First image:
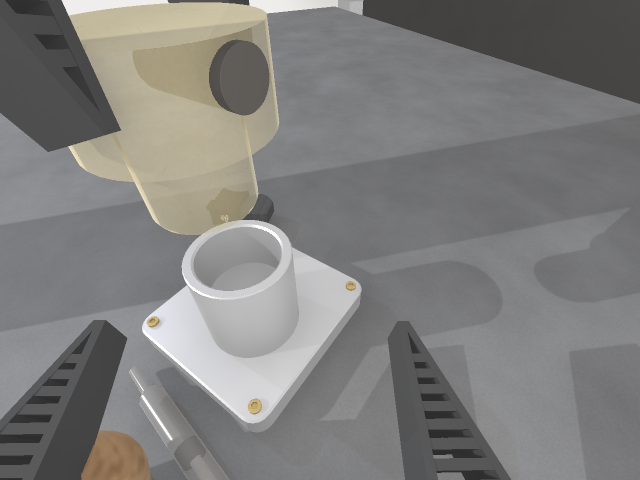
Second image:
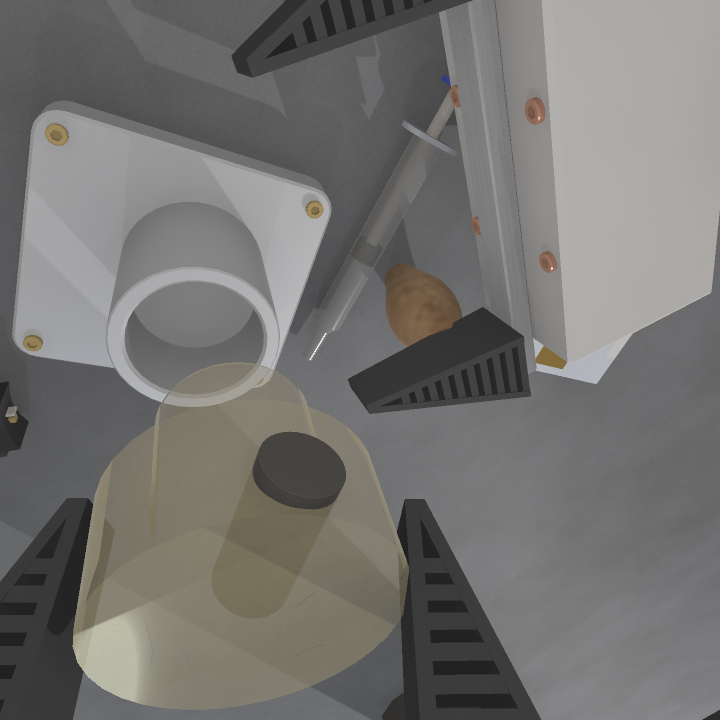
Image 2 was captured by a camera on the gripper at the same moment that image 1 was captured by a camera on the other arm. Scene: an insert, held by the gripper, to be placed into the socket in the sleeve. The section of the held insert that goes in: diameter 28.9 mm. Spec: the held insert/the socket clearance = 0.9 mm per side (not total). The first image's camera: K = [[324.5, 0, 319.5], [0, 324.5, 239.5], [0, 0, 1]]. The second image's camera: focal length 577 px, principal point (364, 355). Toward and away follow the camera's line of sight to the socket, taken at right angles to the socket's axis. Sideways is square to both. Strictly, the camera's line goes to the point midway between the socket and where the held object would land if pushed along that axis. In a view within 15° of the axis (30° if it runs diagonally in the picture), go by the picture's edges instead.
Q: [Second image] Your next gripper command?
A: Move the insert 6.5 mm left. Then guide it straight in.

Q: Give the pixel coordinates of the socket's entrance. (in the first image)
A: (237, 254)

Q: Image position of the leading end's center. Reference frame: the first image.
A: (207, 201)

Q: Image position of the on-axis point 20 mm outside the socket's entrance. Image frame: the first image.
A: (225, 209)

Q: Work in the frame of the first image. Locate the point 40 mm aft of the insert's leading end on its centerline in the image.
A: (152, 36)

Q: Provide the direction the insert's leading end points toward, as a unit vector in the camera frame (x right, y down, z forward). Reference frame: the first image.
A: [0.03, 0.72, 0.69]

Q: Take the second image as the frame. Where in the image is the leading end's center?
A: (234, 419)

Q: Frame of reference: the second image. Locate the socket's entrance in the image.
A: (196, 343)

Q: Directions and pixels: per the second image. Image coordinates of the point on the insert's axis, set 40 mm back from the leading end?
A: (253, 608)

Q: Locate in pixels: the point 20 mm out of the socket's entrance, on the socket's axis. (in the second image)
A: (198, 397)

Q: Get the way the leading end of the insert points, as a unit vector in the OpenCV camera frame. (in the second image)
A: [-0.24, -0.57, 0.78]

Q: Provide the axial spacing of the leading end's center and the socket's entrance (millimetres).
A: 27.7 mm

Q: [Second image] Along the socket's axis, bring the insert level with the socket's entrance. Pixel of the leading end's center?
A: (225, 341)

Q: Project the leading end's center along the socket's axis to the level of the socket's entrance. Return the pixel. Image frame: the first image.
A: (228, 267)
